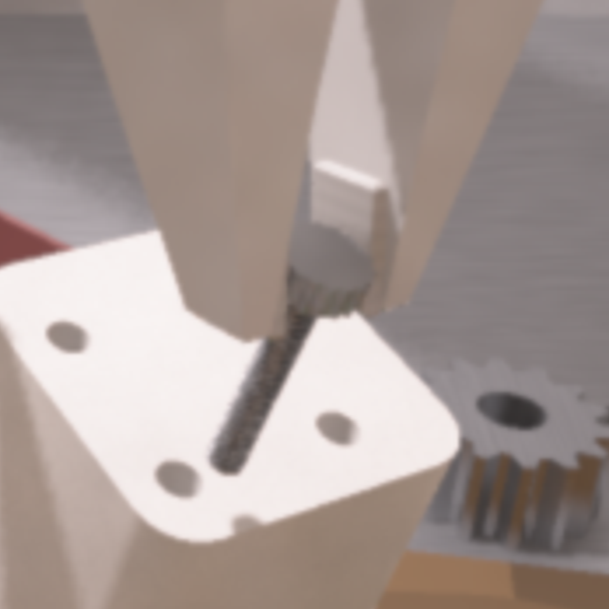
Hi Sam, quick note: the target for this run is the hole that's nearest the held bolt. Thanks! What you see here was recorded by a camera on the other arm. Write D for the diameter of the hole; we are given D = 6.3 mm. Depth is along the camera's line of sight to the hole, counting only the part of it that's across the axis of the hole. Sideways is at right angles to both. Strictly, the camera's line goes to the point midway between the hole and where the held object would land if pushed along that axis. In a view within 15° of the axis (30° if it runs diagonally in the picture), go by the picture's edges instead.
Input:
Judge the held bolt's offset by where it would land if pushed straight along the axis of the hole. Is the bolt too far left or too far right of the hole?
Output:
right

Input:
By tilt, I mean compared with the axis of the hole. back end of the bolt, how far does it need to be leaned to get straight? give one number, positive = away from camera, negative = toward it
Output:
-3°

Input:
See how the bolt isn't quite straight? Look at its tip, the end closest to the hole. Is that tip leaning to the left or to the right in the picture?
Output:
Left

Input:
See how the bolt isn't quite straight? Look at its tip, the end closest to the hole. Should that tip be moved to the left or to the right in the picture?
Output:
Right

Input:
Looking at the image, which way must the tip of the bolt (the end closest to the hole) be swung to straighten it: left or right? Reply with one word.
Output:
right
